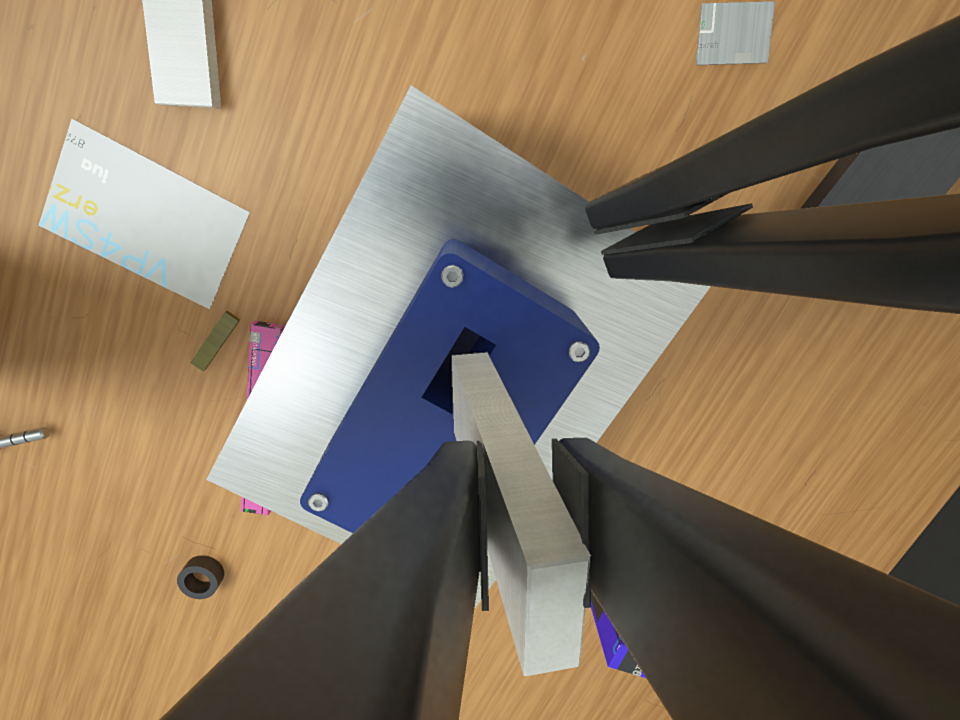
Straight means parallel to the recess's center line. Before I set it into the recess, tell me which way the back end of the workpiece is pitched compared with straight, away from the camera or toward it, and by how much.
Away from the camera by 6°
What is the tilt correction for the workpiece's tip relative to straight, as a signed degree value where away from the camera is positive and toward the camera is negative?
+6°
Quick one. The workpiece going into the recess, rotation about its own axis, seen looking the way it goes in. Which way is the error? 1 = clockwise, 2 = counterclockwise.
2
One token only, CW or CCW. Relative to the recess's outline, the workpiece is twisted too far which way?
CCW
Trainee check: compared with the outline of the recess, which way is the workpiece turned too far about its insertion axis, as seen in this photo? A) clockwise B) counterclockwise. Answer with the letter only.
B
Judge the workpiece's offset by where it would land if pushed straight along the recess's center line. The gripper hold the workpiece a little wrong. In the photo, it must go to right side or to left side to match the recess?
Left side
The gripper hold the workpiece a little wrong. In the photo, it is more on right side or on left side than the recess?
Right side
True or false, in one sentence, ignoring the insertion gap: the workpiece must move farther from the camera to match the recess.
False, it must not move farther from the camera.
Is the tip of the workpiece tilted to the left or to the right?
The tip is tilted to the left.
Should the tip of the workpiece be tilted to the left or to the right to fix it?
The tip should be tilted to the right.
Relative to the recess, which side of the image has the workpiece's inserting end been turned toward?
Left
